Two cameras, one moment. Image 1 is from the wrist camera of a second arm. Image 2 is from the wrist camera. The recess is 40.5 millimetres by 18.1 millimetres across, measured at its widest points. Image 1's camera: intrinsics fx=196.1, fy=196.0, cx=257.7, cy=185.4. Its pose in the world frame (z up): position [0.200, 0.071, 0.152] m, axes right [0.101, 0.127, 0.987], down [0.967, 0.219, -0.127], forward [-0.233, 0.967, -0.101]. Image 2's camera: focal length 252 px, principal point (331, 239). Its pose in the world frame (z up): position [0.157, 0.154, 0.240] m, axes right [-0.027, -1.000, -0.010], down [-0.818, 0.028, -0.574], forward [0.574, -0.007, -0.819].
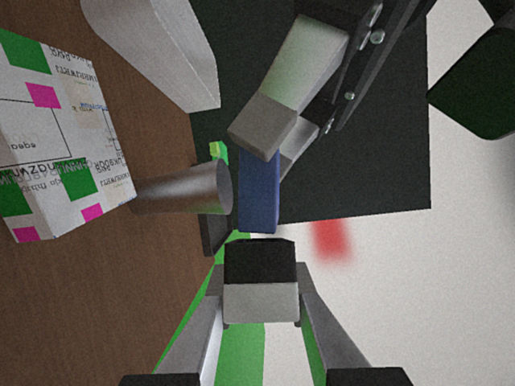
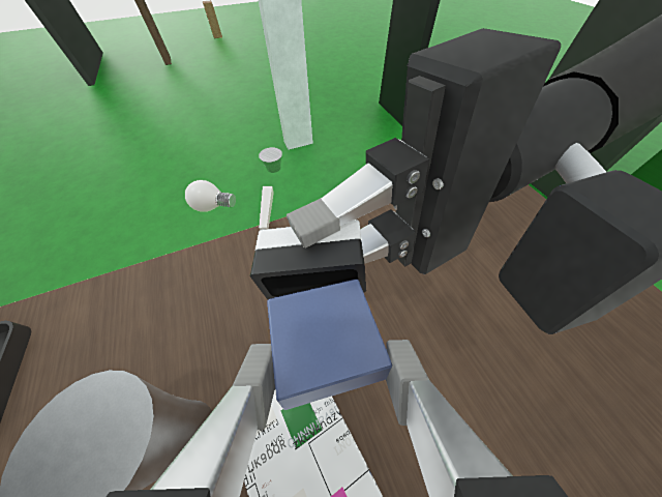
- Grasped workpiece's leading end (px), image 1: (261, 223)
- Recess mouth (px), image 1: (259, 239)
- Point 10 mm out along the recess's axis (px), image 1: (258, 217)
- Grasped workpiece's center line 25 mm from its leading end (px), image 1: (263, 168)
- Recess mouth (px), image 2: (311, 284)
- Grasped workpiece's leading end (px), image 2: (314, 297)
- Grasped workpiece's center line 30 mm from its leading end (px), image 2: (333, 375)
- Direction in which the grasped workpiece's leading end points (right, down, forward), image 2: [-0.25, -0.70, 0.67]
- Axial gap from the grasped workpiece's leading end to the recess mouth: 7 mm
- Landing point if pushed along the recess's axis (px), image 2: (315, 282)
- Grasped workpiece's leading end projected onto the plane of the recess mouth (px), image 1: (262, 239)
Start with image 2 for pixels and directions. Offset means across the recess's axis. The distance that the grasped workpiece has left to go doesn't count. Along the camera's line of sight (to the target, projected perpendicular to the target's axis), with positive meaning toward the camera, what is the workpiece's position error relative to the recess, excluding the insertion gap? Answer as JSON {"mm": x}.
{"mm": 2}
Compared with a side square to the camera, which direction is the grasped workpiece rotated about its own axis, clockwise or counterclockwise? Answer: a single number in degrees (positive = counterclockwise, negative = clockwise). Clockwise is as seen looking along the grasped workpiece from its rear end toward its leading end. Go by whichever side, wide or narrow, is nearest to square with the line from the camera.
-4
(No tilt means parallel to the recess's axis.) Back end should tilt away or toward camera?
away
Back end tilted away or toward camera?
toward
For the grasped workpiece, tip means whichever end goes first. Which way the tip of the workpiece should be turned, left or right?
It should be turned to the right.
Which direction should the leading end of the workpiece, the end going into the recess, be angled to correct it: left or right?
right
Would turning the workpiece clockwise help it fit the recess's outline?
No.
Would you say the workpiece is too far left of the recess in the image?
No
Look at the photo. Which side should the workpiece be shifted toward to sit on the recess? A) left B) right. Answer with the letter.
A
